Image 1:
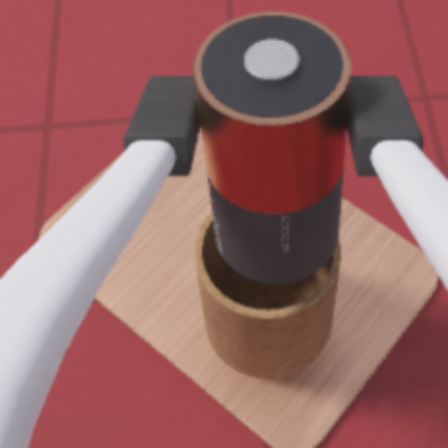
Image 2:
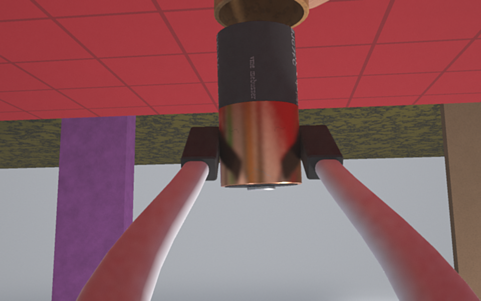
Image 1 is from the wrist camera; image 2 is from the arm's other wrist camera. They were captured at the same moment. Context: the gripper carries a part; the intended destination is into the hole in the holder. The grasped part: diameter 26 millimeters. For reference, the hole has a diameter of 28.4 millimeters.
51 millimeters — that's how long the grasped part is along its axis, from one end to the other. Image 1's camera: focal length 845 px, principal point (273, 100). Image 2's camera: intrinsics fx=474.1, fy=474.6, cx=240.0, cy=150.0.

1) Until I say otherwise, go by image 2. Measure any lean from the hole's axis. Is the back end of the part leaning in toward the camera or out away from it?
away

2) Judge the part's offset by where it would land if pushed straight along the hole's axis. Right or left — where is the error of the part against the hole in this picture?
Left

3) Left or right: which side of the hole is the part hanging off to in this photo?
left

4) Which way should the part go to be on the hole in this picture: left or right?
right

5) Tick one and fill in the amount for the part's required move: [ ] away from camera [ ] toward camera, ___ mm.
Toward camera, 0.9 mm

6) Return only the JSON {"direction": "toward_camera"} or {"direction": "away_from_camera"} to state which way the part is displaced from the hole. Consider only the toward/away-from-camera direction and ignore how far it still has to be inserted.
{"direction": "away_from_camera"}
